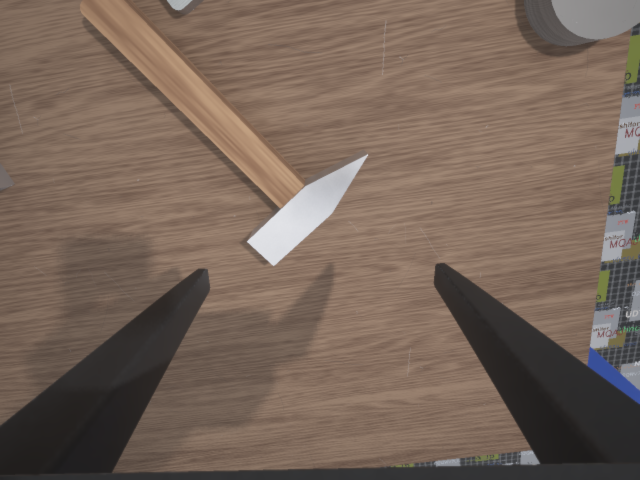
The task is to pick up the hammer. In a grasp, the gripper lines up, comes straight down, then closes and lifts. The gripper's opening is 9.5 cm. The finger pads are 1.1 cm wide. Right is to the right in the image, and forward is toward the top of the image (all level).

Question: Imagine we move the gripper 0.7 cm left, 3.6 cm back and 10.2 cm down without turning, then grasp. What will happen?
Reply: A finger catches its edge, and pushes it aside.

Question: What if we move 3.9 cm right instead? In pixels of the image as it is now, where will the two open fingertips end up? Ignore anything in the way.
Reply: (302, 278) and (527, 273)

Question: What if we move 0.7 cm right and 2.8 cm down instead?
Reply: (239, 252) and (431, 248)
